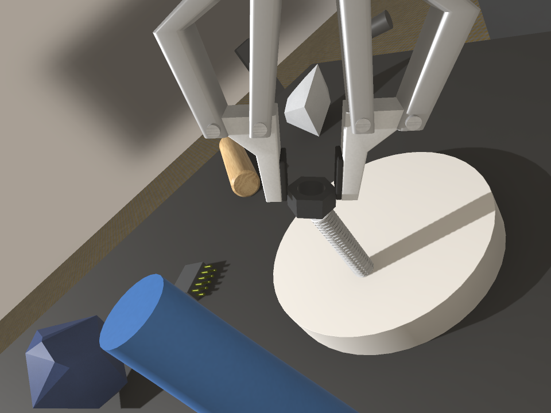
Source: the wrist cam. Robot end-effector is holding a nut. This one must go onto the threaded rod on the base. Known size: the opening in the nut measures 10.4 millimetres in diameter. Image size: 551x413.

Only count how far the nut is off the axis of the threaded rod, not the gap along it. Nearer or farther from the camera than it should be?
nearer
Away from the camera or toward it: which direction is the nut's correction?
Away from the camera.
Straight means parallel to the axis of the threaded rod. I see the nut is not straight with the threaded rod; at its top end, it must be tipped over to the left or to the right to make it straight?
It must be tipped to the left.
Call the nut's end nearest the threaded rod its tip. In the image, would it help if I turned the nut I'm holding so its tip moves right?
Yes
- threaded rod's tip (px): [320, 212]
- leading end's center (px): [311, 206]
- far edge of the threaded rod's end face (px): [316, 207]
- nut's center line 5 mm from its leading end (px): [311, 195]
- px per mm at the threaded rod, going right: 2.5
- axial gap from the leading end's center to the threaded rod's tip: 7 mm
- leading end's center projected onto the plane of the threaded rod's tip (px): [320, 217]
